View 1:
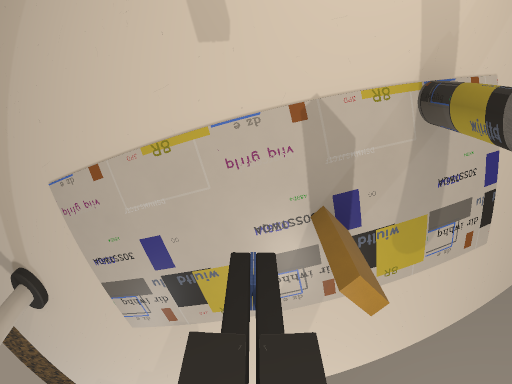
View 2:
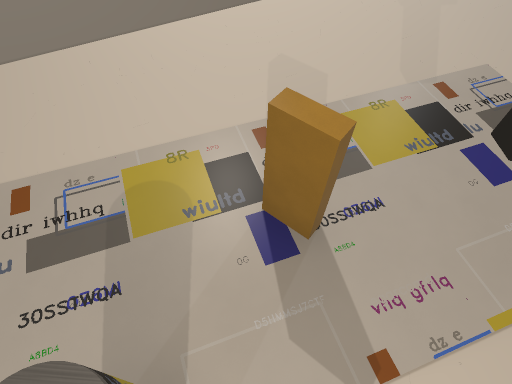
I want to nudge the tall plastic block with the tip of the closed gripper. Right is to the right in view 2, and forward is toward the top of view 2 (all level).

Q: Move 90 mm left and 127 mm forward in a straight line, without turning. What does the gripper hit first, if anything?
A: Nothing
